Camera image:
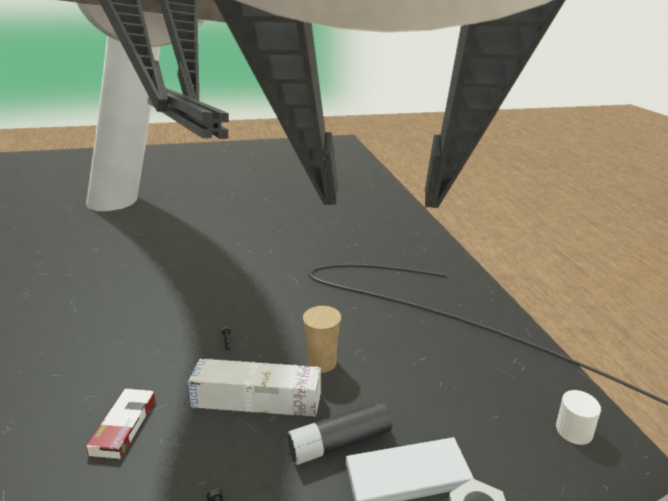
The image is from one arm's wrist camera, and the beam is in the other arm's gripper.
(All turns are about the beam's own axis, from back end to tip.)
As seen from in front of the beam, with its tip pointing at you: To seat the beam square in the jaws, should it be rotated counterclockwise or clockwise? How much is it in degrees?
0°
